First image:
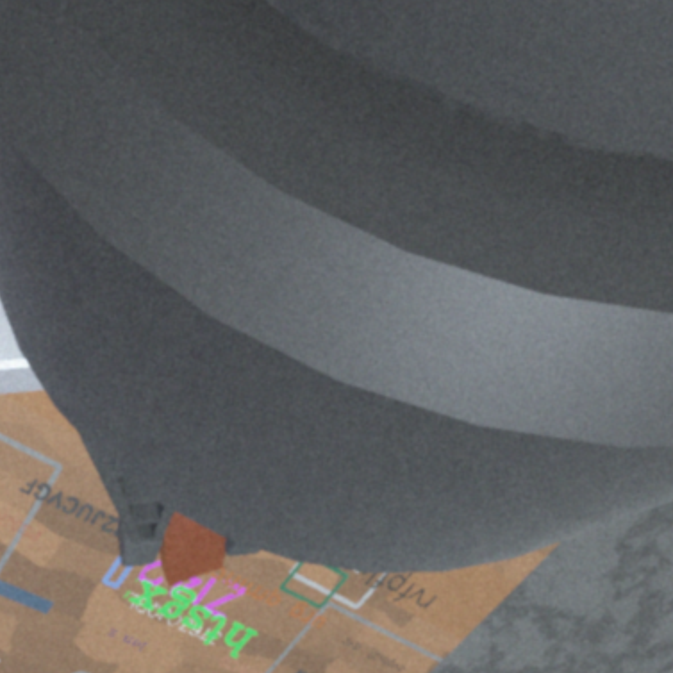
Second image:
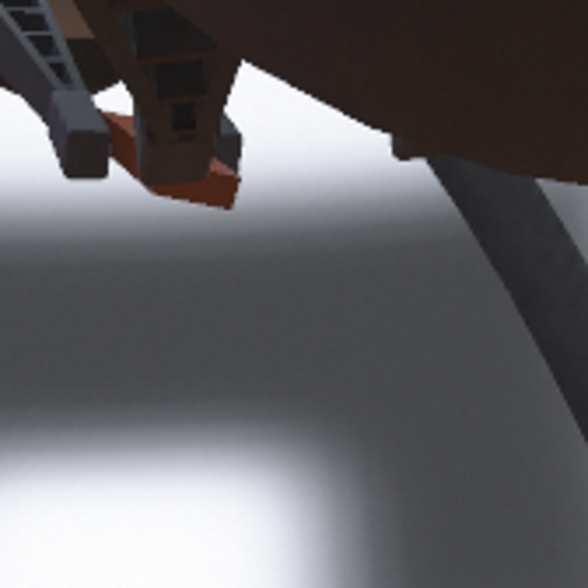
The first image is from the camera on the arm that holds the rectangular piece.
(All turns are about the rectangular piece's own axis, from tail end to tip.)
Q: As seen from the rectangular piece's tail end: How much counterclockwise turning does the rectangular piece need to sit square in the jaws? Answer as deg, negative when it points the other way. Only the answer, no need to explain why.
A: -13
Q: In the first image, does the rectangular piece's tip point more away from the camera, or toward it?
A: Away
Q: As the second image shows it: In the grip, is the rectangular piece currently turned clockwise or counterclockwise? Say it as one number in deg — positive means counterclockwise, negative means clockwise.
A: -13
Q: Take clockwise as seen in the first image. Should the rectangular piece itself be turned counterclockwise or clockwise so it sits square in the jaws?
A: Clockwise
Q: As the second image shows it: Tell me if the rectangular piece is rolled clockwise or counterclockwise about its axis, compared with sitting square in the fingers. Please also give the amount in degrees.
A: Clockwise, 13°
